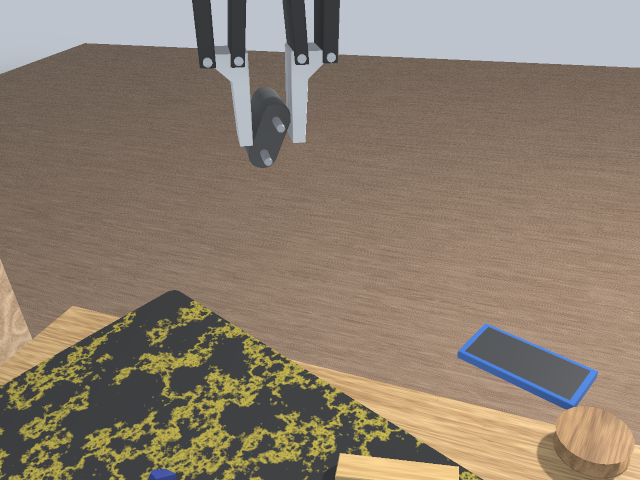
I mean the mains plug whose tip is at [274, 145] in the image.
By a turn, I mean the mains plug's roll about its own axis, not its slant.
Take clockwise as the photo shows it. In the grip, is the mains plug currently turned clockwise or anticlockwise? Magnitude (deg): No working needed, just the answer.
Clockwise, 22°
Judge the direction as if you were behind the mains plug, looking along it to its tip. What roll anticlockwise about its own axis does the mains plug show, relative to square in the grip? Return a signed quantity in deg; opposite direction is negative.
22
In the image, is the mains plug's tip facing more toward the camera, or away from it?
Toward
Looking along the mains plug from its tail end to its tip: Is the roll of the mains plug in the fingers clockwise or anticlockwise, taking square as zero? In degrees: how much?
Anticlockwise, 22°
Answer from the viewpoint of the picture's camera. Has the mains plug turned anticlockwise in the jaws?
No
